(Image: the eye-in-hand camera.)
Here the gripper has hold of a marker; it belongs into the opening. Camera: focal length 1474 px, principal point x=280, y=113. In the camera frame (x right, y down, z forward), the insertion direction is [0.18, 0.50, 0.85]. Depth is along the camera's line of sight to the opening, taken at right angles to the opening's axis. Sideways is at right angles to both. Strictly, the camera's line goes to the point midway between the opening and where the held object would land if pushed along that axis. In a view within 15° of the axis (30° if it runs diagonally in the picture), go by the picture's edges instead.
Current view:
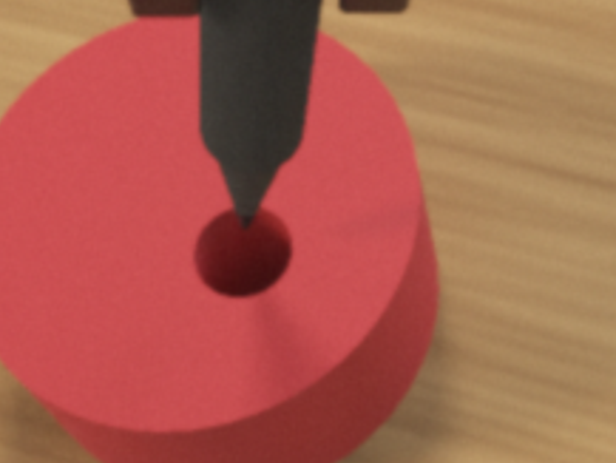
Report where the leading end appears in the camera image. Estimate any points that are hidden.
x=245, y=225

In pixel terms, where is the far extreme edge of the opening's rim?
x=224, y=210

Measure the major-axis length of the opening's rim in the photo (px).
102 px

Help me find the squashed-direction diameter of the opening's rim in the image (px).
90 px

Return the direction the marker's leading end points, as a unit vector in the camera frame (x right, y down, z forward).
[-0.05, 0.46, 0.89]

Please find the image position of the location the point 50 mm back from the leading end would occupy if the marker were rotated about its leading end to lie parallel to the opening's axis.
x=168, y=55

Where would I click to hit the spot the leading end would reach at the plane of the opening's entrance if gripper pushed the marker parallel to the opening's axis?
x=256, y=250

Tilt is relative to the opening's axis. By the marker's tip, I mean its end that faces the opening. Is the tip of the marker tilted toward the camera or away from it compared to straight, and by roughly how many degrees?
Away from the camera, 7.8°

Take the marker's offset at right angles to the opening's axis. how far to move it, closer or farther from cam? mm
farther, 1 mm

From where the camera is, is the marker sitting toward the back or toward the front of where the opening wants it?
front

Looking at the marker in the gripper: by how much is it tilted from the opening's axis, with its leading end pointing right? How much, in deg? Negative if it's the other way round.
-10.7

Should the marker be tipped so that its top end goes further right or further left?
left

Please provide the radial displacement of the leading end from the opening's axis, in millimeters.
2 mm
